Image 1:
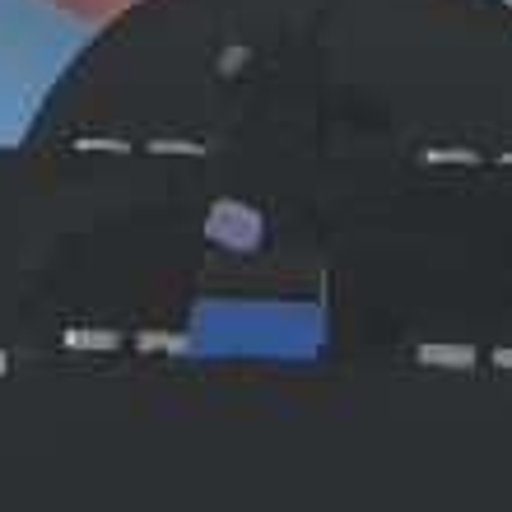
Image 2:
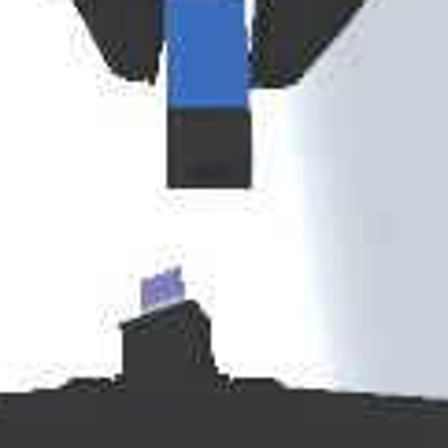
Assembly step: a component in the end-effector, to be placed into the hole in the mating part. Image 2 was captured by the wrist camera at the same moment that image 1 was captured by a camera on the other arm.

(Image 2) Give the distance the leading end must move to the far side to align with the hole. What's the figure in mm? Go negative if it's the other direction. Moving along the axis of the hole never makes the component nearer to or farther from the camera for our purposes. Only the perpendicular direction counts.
4.7
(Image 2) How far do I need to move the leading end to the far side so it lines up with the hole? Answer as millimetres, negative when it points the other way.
4.7
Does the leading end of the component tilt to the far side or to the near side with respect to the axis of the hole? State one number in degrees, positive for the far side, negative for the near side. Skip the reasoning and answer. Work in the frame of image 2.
1
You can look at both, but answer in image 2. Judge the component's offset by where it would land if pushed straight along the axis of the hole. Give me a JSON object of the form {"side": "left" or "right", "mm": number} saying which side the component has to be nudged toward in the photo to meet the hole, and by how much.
{"side": "right", "mm": 4.1}
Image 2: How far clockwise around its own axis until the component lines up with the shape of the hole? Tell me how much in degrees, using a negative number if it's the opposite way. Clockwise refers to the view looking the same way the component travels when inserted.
25
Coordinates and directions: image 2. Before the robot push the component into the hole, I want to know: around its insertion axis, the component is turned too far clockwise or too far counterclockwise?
Too far counterclockwise
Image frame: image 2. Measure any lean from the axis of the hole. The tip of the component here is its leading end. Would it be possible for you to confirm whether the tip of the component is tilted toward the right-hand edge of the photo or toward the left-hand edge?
It is tilted toward the left-hand edge.
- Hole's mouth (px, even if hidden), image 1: [267, 282]
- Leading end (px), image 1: [229, 239]
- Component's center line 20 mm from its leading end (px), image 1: [269, 133]
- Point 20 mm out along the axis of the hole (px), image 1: [291, 155]
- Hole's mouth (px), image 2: [209, 172]
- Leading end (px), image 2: [162, 276]
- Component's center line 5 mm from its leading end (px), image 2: [166, 325]
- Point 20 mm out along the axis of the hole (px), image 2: [214, 357]
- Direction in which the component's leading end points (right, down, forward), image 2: [-0.05, -0.70, 0.71]
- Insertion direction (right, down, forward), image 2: [0.00, -0.71, 0.70]
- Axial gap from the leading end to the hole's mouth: 15.2 mm
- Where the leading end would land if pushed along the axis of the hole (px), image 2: [162, 137]
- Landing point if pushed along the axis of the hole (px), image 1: [205, 343]
